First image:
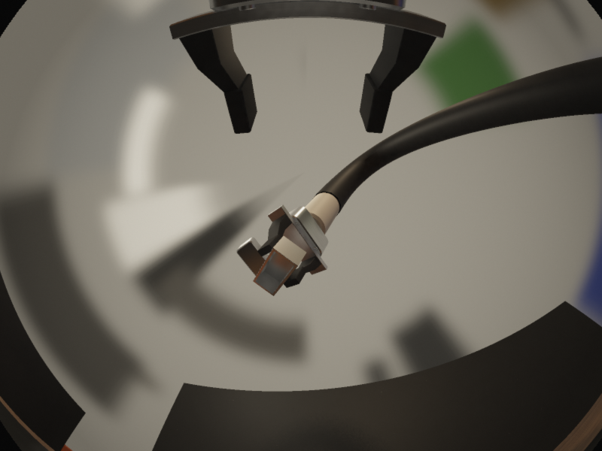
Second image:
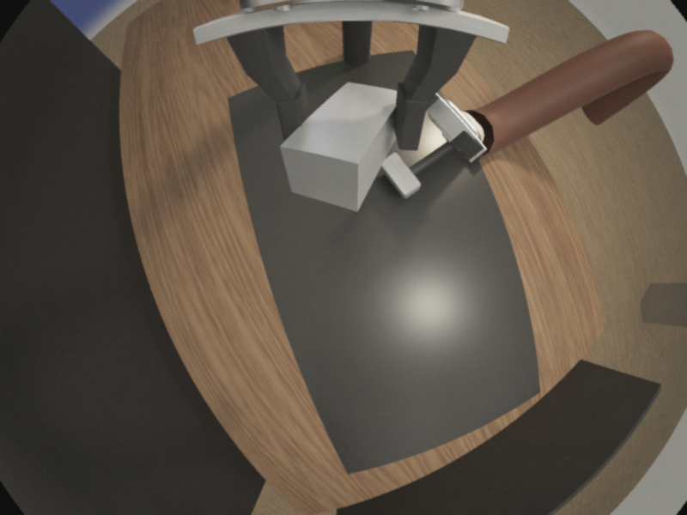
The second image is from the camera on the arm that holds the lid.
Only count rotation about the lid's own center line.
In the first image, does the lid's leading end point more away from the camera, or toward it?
Toward
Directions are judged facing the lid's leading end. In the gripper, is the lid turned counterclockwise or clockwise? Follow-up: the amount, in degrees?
Counterclockwise, 23°
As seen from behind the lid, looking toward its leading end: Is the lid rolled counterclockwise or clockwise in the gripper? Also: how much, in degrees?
Clockwise, 23°
